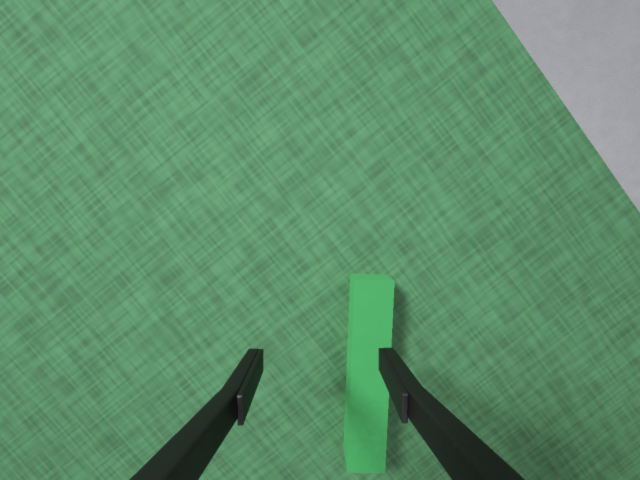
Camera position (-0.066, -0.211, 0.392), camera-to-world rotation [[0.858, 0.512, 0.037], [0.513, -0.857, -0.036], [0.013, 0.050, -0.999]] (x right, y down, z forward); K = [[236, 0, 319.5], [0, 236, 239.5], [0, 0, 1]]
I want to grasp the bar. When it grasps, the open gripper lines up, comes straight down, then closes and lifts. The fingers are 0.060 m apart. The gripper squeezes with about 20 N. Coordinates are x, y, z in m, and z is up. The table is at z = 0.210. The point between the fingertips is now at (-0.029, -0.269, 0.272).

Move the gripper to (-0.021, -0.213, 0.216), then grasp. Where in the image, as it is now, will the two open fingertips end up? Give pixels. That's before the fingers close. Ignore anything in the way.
(326, 260) and (406, 260)

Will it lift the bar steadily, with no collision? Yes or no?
No

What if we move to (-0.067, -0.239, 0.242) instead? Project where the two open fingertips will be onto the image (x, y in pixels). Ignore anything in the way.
(245, 265) and (339, 265)

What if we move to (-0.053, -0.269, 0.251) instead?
(237, 320) and (336, 320)

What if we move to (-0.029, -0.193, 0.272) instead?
(338, 235) and (455, 235)

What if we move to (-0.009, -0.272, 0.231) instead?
(299, 345) and (385, 344)

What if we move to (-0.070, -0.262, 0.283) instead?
(188, 317) and (317, 316)

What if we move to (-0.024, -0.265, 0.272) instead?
(274, 358) and (388, 357)
